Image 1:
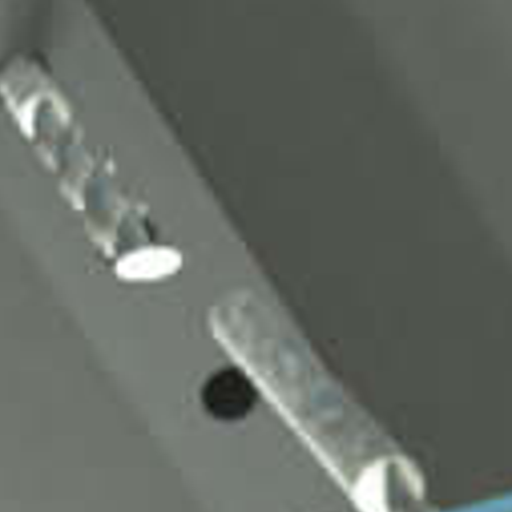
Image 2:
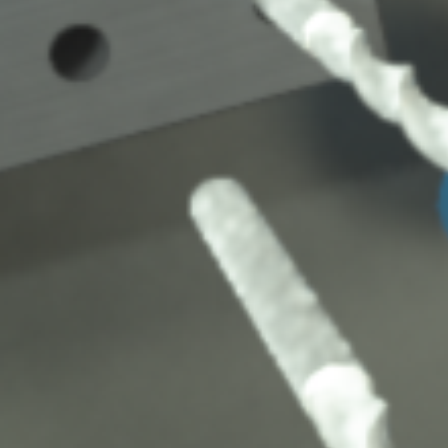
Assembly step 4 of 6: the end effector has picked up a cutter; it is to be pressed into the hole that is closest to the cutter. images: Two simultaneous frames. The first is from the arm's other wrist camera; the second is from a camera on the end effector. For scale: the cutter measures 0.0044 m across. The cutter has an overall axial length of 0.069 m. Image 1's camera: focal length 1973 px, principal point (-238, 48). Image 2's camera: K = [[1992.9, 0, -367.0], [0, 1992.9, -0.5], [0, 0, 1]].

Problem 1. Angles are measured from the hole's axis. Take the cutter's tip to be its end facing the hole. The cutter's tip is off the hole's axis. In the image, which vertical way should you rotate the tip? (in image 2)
Down

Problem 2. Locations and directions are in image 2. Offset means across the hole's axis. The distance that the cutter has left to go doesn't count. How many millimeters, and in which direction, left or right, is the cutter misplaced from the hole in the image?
4 mm, right

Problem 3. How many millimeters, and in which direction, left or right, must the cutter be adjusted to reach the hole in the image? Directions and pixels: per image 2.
4 mm, left

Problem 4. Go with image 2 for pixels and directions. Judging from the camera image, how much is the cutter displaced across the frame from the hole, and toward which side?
4 mm toward the right

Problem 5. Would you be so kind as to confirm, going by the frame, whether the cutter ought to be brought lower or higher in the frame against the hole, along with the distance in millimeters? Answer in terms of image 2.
Higher, 2 mm

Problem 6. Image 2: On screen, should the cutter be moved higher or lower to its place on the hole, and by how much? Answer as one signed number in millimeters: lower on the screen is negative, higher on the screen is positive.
+2 mm
